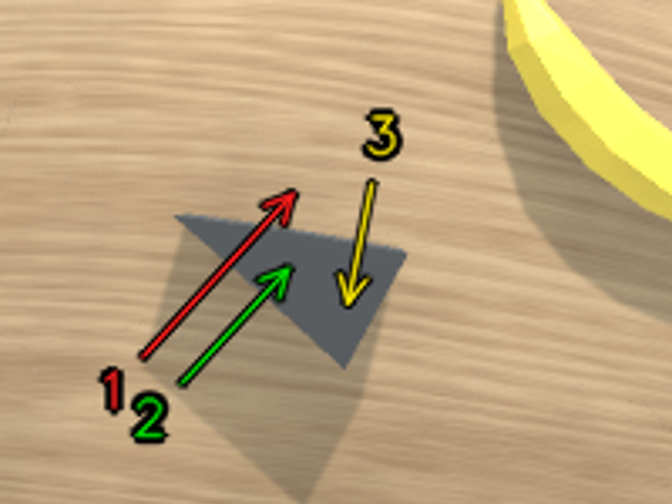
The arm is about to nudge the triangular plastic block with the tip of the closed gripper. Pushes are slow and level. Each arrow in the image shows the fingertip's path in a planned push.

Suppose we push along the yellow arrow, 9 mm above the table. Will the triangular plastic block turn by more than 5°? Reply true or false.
true
